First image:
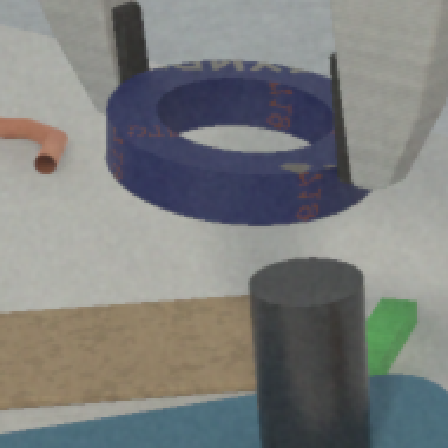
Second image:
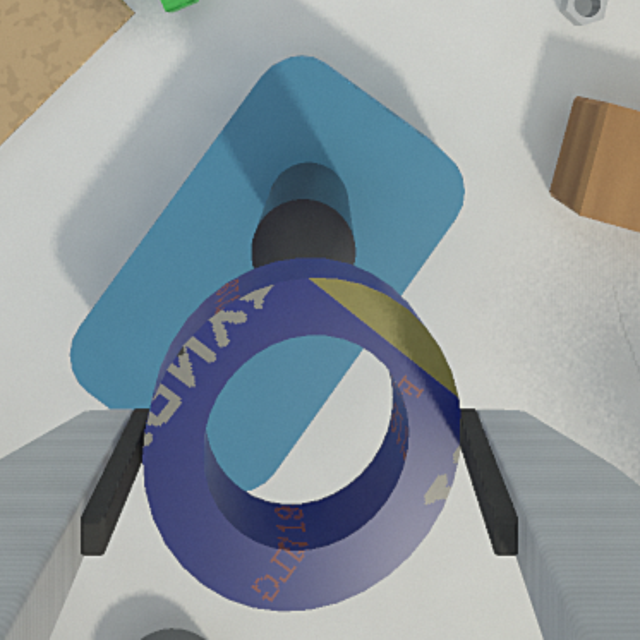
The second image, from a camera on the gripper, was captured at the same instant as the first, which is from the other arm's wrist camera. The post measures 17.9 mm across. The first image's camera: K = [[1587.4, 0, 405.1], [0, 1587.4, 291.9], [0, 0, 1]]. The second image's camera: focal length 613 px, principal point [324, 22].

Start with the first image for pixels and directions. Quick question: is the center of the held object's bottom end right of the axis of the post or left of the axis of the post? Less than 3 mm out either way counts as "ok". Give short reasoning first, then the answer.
Leading end at [243, 162], post at [306, 281]
Gap along the axis ≈ 23.2 mm
Pushed straight on, it lands at [254, 310]
Its miss has a component of 53.7 px left
Scale that way ≈ 6.65 px/mm
Offset = 53.7 / 6.65 = 8.1 mm
Answer: left

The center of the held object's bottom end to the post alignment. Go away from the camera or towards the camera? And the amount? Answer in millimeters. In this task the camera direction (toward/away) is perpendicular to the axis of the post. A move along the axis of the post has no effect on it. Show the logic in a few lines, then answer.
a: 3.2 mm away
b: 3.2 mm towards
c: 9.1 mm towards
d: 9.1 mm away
The first image: leading end at [243, 162], post at [306, 281]
The second image: leading end at [301, 405], post at [303, 251]
Let g be the gap along the axis, d the offset away from the first image's camera, and s the offset to the right in the first image
s ≈ -8.1 mm
In the first image it looks 17.3 mm out along the axis: 0.91 g + 0.42 d + 0.01 s = 17.3
In the second image it looks 1.8 mm across the axis (right is positive): -0.77 d + 0.64 s = 1.8
Solving: g = 23.3 mm, d = -9.1 mm
Answer: d

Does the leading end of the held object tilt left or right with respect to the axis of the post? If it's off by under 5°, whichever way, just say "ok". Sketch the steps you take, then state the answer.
Leading end at [243, 162]
10 mm back along its center line: [247, 97]
If it were straight, that would be at [238, 95]
The difference has a component of 9.2 px right
At about 7.23 px/mm, that's 9.2 / 7.23 = 1.3 mm
Its rear end leans asin(1.3 / 10) = 7° that way, so its leading end points left
Answer: left

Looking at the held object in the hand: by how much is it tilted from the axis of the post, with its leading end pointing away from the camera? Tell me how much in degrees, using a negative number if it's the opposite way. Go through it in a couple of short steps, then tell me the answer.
If it were straight, the held object would be seen about 70° from end-on
It's seen about 64° from end-on
Its rear end leans 70 - 64 = 6° towards the camera, so its leading end points away from the camera
Answer: 6
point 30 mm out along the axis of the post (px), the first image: [295, 94]
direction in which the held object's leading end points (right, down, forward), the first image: [-0.11, 0.86, 0.50]
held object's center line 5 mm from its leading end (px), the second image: [305, 428]
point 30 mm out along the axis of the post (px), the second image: [294, 336]
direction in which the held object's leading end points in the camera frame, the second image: [-0.16, 0.05, 0.99]
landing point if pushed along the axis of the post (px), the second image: [306, 324]
